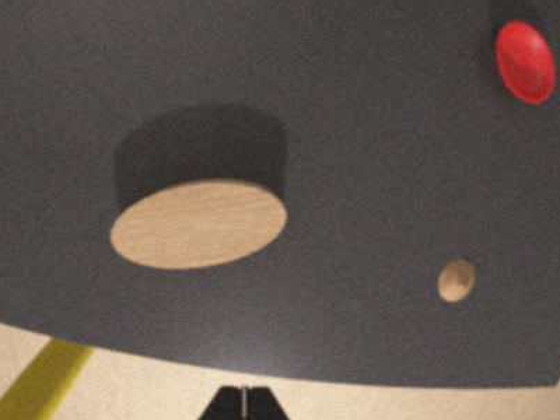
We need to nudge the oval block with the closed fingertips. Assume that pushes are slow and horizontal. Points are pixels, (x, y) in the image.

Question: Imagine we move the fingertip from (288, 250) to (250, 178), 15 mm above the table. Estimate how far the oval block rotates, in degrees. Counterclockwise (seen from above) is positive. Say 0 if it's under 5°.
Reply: 36
